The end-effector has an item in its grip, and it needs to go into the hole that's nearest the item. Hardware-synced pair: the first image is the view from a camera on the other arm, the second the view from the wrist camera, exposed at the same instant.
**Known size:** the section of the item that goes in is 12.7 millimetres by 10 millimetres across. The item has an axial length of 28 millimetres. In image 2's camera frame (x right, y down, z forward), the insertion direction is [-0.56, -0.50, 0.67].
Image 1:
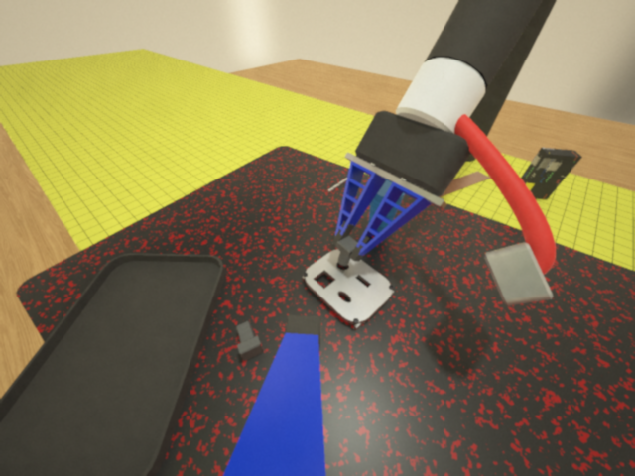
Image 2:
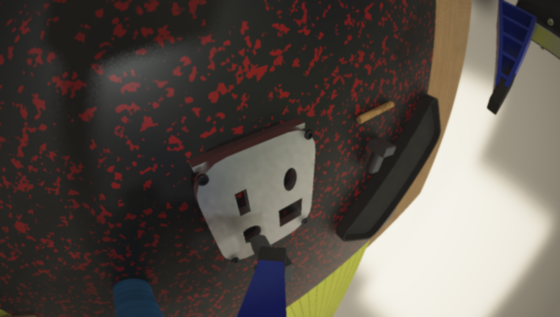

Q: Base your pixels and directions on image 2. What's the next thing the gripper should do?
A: Tilt the item's tail end 6.0 degrees right and 5.5 degrees farther from the camera, pivoting on its tip. Then slide it straight in.
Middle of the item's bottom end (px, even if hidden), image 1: (343, 261)
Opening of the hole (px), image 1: (343, 264)
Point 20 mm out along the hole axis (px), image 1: (344, 252)
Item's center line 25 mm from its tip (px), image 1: (348, 245)
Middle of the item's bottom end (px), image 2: (256, 241)
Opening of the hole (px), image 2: (251, 234)
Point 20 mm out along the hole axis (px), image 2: (269, 259)
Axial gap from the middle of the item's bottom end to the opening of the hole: 5.7 mm
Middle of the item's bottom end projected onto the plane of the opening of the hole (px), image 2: (251, 234)
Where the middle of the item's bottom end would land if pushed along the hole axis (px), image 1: (342, 264)
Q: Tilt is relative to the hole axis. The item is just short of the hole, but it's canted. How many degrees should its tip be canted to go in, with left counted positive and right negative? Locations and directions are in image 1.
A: -7.5°
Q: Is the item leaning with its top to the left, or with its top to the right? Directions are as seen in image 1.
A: Top to the right
